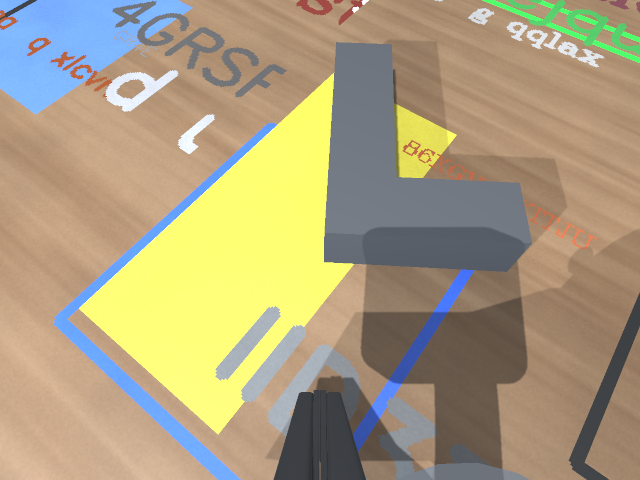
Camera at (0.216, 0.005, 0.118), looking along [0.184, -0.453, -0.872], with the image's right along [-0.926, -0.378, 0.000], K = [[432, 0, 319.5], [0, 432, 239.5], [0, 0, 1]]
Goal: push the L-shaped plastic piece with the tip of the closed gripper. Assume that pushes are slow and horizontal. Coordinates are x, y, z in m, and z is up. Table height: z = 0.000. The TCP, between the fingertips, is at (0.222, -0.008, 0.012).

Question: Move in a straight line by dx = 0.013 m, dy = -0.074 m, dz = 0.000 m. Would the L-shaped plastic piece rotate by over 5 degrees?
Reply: Yes.

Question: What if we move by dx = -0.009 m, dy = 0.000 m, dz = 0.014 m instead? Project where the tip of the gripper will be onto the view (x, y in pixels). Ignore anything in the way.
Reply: (363, 421)

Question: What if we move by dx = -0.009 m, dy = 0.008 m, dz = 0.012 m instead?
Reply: (348, 462)

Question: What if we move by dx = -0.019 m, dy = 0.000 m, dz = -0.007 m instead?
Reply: (392, 448)

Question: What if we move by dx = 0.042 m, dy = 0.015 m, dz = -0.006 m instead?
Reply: (139, 407)
